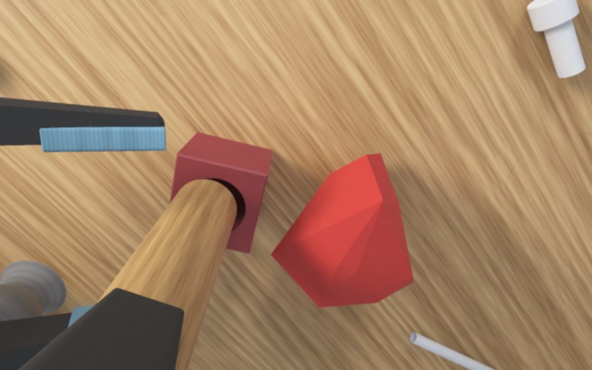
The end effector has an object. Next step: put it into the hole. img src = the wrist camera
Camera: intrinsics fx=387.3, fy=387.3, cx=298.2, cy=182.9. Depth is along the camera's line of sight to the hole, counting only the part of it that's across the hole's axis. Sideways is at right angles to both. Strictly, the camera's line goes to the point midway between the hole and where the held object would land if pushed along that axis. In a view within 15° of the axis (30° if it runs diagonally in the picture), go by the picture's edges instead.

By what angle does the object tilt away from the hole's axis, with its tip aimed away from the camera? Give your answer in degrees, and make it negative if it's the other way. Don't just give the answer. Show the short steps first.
If it were straight, the object would be seen about 27° from end-on
It's seen about 27° from end-on
Its back end leans 27 - 27 = 0°
=> 0
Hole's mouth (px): [214, 207]
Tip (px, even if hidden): [206, 206]
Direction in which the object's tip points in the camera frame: [-0.01, -0.36, 0.93]
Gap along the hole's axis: 0.2 mm
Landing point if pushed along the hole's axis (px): [206, 206]
